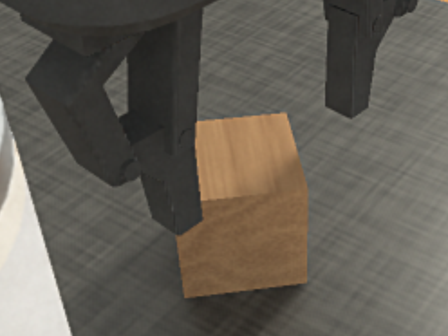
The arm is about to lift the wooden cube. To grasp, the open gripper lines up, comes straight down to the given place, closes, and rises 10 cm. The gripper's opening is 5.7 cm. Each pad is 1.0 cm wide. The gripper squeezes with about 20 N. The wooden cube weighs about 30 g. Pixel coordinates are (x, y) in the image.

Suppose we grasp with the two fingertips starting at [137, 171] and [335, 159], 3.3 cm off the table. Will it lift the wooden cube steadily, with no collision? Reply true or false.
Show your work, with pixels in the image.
Way in: clear.
The fingers overlap it by 0.4 cm from their tips.
Width at the pads: 3.6 cm
Once gripped, the pads press on it head-on.
Weight: about 30 g
Center of mass: [236, 204], 0.0 cm horizontally from the middle of where it's gripped
The pads can hold that.
Answer: true
